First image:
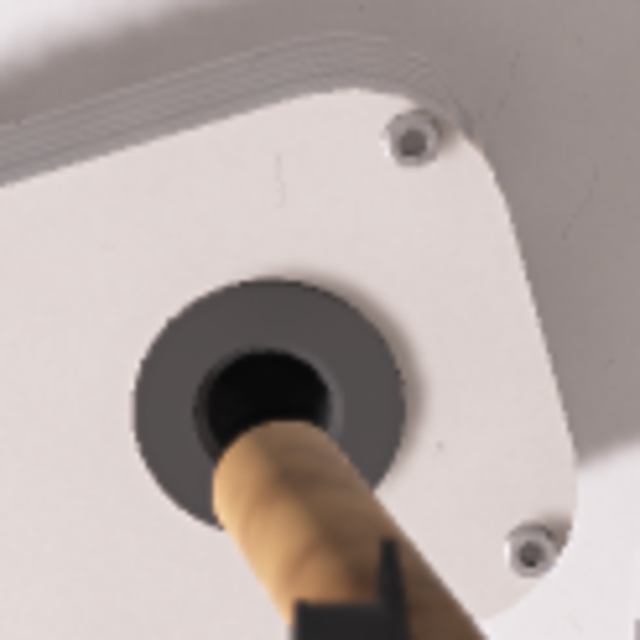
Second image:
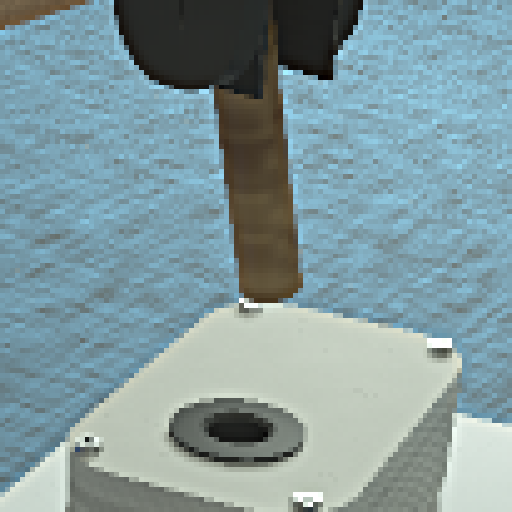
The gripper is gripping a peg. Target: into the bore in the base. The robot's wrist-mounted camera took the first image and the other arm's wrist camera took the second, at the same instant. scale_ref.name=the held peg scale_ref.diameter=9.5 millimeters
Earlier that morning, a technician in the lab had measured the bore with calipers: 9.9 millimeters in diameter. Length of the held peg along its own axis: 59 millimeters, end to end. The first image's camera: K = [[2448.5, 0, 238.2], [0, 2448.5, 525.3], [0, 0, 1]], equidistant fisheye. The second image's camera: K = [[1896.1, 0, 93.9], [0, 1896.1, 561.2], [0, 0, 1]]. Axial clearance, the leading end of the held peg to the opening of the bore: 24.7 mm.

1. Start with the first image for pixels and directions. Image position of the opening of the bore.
(268, 413)
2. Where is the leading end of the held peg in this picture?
(279, 484)
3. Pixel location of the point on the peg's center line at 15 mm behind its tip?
(346, 579)
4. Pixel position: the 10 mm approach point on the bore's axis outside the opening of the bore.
(270, 461)
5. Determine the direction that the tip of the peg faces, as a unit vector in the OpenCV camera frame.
[-0.26, -0.41, 0.87]
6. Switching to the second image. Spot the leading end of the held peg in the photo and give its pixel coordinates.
(270, 286)
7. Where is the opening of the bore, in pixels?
(237, 427)
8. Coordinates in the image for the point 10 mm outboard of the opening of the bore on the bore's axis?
(242, 368)
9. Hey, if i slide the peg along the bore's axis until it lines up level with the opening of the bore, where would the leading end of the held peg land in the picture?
(257, 437)
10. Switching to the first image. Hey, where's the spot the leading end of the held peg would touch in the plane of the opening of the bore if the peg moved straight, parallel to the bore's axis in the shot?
(274, 363)
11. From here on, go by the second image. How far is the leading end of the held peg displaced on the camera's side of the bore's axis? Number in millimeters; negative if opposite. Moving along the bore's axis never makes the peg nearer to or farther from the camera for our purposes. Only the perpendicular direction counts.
2.8
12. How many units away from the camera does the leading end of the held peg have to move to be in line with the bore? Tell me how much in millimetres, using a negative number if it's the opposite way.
2.8
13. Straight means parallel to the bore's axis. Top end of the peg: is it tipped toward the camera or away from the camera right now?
toward
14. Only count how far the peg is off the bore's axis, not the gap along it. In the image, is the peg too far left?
No
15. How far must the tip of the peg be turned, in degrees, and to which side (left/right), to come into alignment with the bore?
10 degrees, left
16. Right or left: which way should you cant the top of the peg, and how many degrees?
Right, 10 degrees
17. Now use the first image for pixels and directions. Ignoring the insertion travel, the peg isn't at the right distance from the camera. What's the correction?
Move it farther from the camera.
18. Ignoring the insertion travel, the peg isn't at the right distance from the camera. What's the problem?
It's too close to the camera.
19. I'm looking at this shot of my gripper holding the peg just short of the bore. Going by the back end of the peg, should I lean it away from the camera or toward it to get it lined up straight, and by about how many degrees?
Toward the camera, 2°
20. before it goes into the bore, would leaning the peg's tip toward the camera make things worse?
yes
